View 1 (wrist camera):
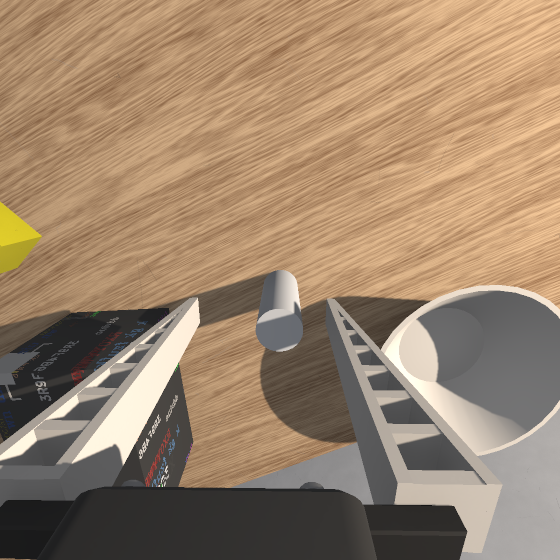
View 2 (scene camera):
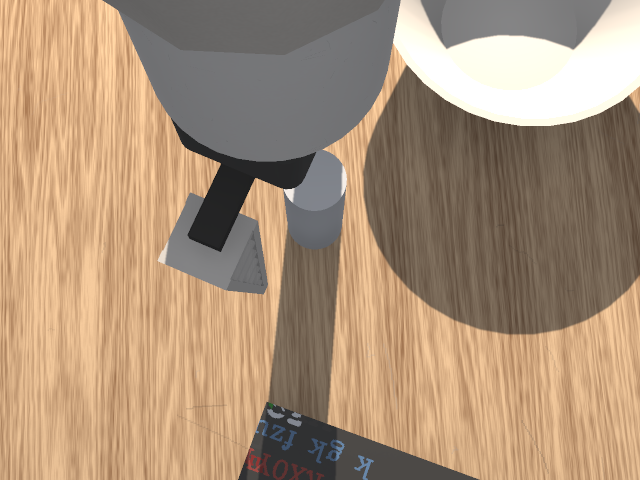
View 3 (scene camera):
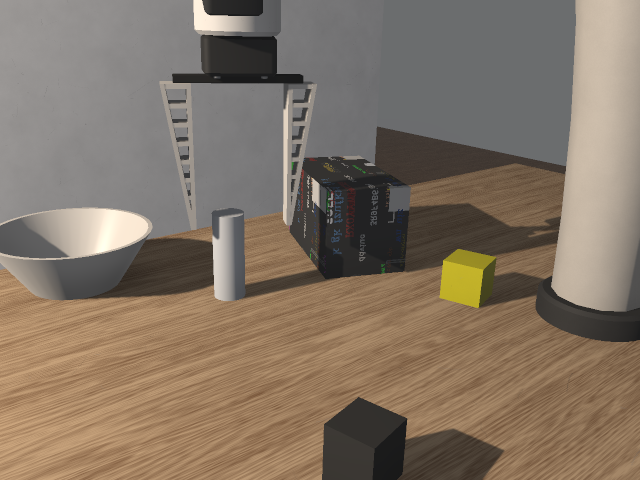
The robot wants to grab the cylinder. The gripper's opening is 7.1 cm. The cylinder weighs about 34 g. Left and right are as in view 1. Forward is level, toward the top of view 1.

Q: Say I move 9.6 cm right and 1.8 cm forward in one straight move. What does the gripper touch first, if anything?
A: The cylinder

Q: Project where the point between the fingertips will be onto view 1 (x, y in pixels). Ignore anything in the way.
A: (440, 281)

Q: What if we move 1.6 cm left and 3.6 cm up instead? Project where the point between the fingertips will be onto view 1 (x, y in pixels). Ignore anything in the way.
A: (222, 343)

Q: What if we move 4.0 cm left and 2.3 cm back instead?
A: (194, 346)

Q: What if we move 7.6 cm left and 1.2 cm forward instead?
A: (124, 290)

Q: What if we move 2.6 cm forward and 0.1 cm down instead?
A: (261, 265)
